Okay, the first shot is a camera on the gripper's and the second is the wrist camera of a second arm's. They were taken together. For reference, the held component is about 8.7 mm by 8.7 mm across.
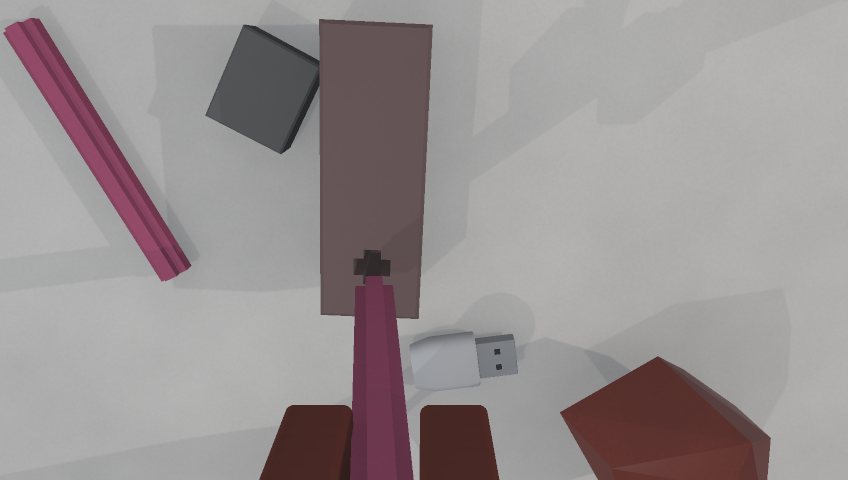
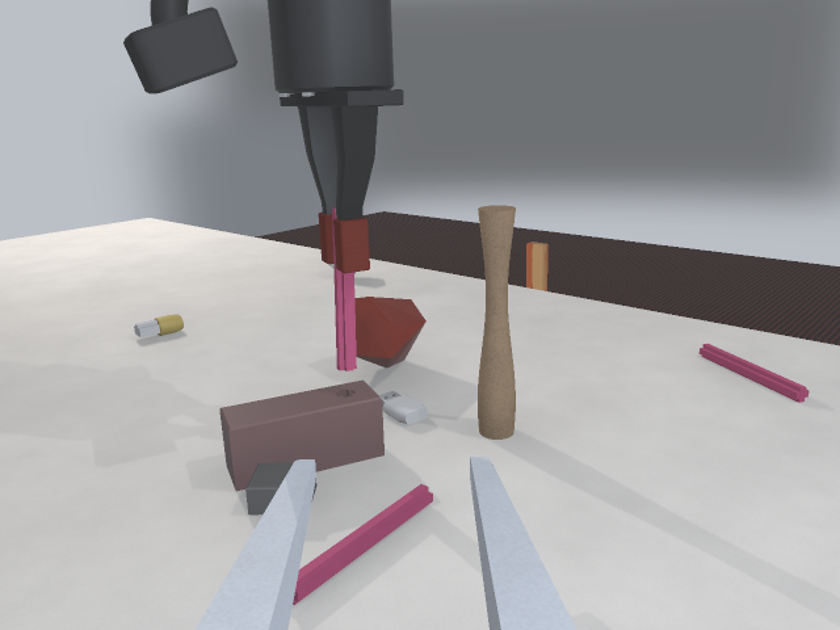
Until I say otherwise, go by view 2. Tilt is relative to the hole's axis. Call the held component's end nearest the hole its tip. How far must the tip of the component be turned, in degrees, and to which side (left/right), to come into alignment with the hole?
2 degrees, right

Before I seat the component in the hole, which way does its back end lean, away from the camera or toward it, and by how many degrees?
Away from the camera, by 6 degrees.

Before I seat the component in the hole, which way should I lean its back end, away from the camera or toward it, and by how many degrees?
Toward the camera, by 6 degrees.

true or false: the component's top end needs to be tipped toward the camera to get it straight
true

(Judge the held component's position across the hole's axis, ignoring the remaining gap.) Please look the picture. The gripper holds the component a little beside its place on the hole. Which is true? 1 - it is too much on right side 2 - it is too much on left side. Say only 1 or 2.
1

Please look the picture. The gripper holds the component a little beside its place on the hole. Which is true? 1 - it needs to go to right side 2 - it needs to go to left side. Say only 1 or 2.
2

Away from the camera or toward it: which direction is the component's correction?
Toward the camera.
